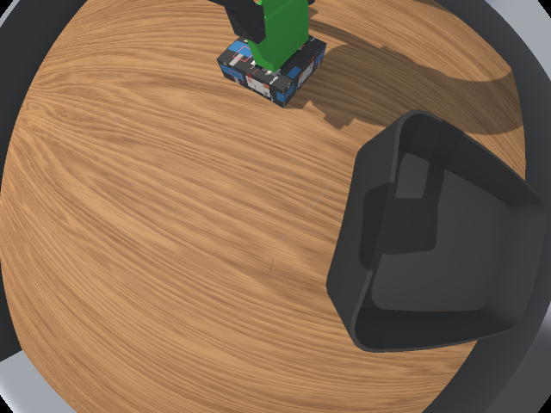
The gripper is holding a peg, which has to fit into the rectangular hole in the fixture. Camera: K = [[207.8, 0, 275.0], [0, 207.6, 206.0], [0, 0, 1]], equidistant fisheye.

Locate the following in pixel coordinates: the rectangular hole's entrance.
(281, 52)
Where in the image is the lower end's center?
(283, 51)
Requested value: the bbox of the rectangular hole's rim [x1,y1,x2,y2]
[253, 33, 307, 75]
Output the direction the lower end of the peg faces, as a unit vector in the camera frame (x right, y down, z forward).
[0.13, 0.01, 0.99]
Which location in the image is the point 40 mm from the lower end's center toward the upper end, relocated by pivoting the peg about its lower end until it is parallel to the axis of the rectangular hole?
(283, 7)
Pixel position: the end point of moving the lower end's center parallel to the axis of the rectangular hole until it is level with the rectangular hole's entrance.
(283, 53)
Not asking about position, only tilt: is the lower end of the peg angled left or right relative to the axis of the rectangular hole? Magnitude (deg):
Right, 6°
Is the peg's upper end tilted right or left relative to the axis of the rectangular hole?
Left
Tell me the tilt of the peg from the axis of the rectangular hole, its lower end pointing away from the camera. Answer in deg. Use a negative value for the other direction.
0
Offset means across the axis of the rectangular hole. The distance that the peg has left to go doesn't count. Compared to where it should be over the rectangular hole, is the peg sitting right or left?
right
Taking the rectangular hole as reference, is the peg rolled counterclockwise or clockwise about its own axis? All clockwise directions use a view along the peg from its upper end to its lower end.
Clockwise
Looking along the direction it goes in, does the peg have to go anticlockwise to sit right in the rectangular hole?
Yes
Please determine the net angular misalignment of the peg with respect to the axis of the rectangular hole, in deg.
6°
